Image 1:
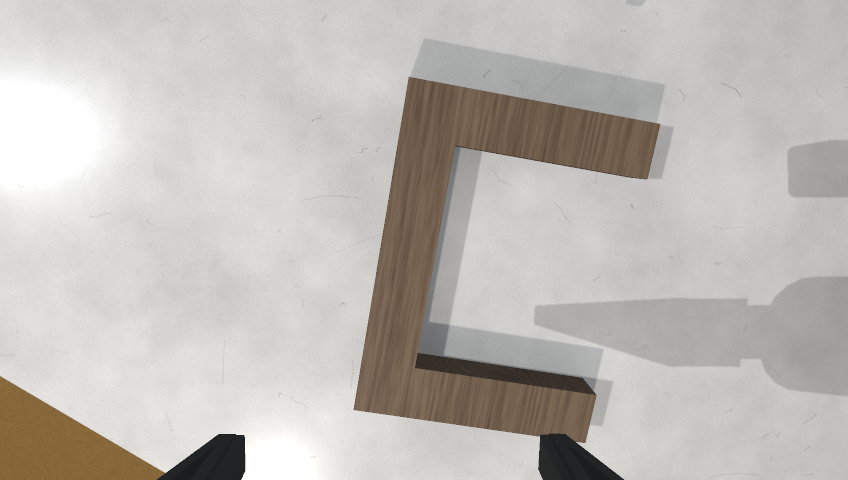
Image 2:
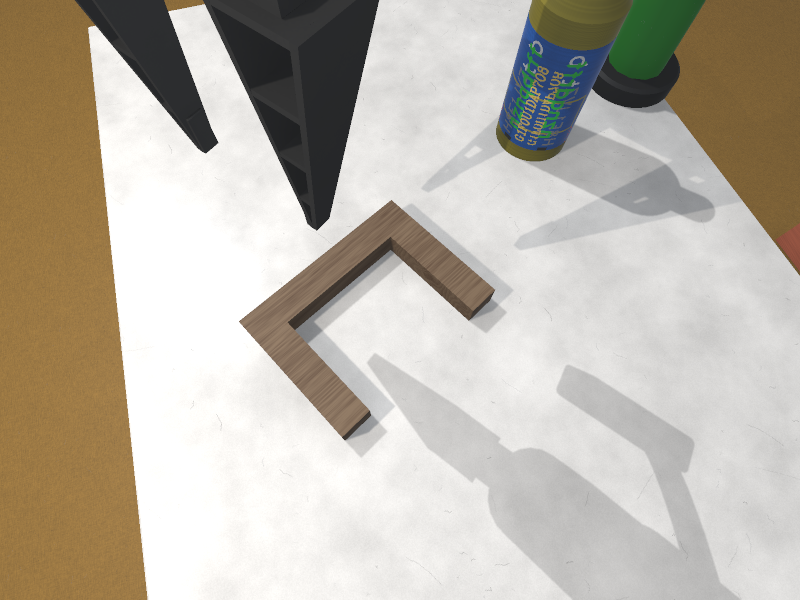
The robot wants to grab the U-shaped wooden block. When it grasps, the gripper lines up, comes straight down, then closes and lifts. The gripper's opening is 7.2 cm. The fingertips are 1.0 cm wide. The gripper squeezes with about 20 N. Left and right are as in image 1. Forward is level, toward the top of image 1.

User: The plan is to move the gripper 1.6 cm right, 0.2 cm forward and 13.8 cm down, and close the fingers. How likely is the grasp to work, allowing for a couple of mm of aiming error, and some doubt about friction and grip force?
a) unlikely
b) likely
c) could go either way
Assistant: b

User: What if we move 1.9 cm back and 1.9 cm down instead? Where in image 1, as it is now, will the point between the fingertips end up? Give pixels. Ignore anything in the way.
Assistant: (395, 476)
